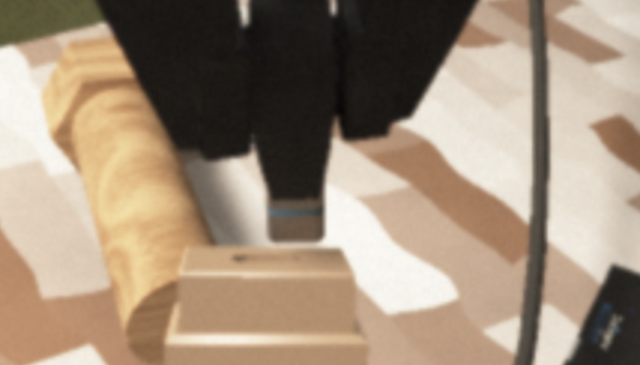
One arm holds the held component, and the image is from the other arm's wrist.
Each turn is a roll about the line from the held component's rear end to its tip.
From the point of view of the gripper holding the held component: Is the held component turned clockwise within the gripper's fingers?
yes

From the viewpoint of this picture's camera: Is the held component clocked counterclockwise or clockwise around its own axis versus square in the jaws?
clockwise

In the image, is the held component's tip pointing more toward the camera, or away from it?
away

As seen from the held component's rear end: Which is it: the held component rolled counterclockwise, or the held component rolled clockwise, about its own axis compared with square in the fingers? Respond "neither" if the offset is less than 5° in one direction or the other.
clockwise

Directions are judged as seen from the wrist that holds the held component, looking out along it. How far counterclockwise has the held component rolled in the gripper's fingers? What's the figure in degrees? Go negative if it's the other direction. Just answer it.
-10
